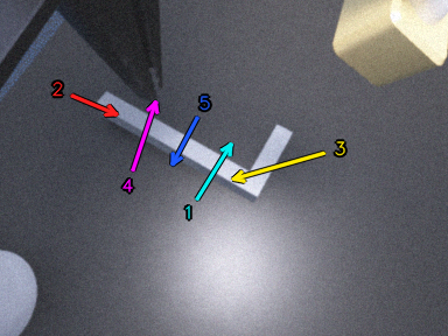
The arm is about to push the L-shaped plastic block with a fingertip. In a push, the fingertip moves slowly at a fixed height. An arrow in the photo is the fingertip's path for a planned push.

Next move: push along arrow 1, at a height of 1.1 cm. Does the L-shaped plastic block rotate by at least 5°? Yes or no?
Yes
